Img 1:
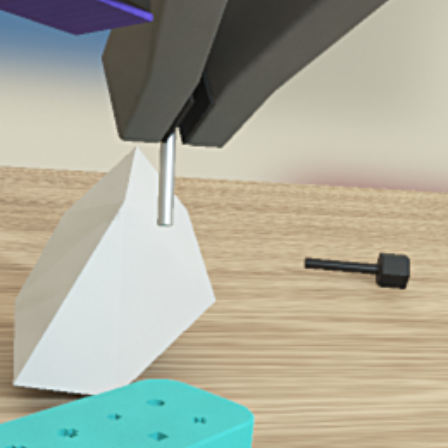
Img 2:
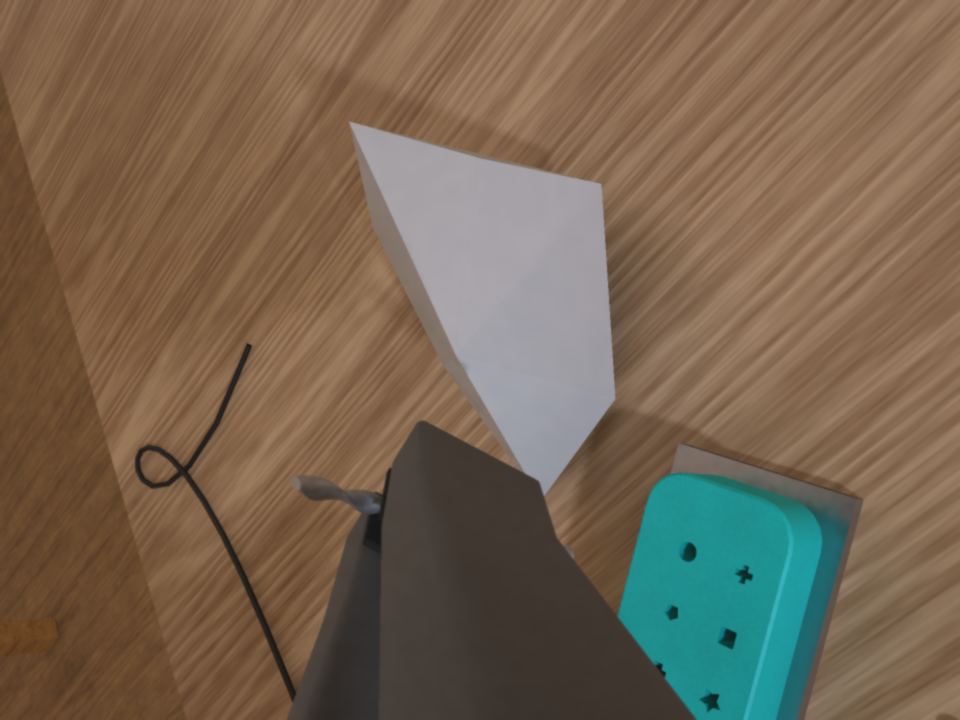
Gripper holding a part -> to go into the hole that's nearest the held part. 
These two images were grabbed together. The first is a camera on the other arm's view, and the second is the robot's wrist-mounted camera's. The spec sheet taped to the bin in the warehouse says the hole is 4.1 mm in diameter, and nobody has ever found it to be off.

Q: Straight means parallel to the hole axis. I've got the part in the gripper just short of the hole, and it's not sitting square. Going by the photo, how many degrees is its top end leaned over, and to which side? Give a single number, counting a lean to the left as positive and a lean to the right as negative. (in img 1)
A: 2.2°
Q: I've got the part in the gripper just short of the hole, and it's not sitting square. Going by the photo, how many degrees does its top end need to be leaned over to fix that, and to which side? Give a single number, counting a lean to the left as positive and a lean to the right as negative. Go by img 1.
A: -2.2°
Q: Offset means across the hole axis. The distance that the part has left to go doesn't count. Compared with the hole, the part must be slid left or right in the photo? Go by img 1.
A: Right
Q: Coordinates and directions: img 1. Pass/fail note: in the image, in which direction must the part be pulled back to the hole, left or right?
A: Right
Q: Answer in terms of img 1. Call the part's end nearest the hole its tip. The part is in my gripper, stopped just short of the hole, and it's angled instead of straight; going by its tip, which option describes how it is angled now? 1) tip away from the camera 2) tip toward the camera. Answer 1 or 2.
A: 2
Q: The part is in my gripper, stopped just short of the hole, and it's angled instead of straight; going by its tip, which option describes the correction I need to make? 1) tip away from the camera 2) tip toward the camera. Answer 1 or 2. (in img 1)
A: 1
